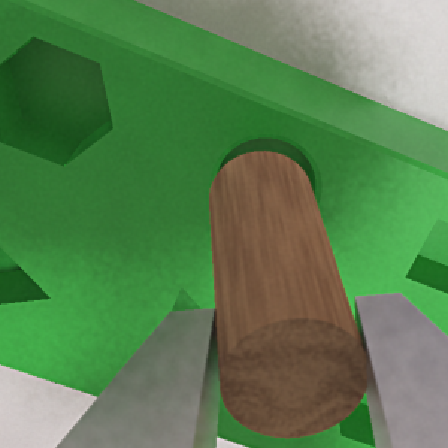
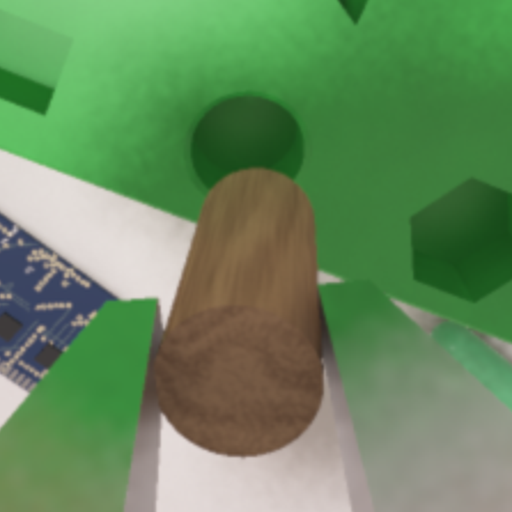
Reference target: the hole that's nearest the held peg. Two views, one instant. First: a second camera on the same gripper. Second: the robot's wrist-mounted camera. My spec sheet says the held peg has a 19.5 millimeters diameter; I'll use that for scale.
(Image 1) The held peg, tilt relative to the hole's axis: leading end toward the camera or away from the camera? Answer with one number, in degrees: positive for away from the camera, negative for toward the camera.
-4
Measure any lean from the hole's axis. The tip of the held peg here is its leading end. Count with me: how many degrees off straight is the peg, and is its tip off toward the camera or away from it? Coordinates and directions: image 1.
4 degrees, toward the camera.
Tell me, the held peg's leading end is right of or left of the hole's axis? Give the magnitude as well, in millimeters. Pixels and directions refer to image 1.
left, 1.0 mm
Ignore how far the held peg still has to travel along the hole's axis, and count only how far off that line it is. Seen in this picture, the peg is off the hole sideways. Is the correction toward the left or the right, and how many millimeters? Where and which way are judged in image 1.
Toward the right, 1.0 mm
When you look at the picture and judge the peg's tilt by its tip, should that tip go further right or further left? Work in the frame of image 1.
The tip should go further right.
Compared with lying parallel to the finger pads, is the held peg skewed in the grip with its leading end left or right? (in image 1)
left
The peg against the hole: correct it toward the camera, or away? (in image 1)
away
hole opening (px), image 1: (265, 187)
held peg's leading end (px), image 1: (260, 198)
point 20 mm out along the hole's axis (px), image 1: (265, 226)
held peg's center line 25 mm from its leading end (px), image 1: (274, 269)
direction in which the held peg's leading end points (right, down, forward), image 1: [-0.09, -0.44, 0.89]
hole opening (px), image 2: (247, 152)
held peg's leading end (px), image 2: (257, 223)
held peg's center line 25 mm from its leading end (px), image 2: (249, 284)
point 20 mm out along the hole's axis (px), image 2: (251, 194)
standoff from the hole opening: 19.6 mm
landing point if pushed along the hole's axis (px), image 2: (252, 180)
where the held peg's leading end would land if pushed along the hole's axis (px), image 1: (260, 163)
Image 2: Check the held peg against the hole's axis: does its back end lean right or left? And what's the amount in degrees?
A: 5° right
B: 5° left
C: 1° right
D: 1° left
B
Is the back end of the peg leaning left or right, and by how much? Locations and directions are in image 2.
Left, 5°
